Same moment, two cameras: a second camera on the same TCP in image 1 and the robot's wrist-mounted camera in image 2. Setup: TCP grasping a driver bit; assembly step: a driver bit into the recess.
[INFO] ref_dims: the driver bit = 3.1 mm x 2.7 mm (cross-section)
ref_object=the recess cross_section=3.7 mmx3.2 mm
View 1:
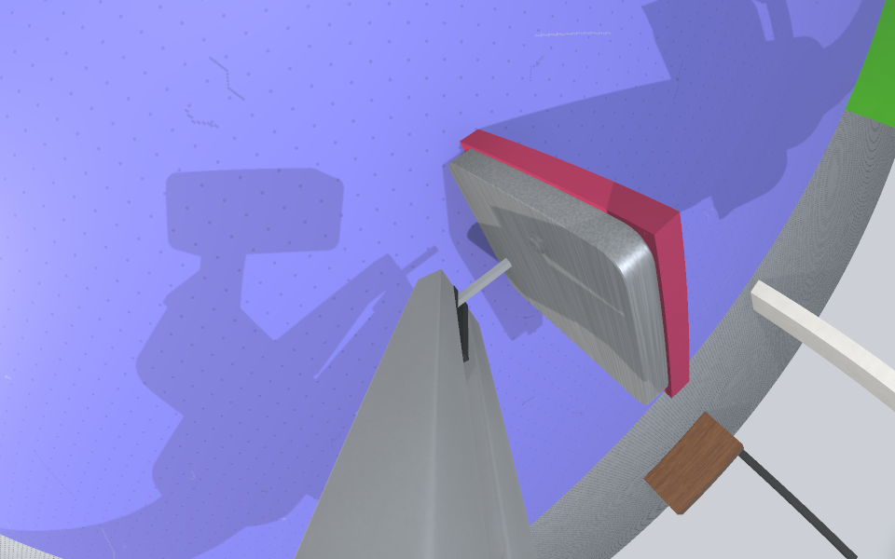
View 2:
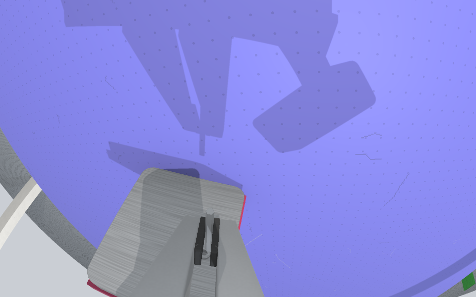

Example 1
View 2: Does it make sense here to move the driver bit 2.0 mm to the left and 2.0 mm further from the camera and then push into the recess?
No. Roll the driver bit 9° clockwise, as seen from its tail end. Then make that move, and guide it straight in.
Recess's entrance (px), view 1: (533, 246)
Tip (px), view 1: (508, 262)
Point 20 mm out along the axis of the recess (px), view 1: (476, 290)
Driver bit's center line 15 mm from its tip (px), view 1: (464, 295)
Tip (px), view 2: (208, 249)
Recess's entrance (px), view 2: (204, 252)
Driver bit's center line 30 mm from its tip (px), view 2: (209, 215)
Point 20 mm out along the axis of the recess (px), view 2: (204, 234)
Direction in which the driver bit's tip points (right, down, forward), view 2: [-0.12, 0.76, 0.64]
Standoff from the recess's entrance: 8.9 mm
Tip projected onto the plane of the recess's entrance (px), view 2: (208, 256)
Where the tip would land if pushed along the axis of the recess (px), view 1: (534, 242)
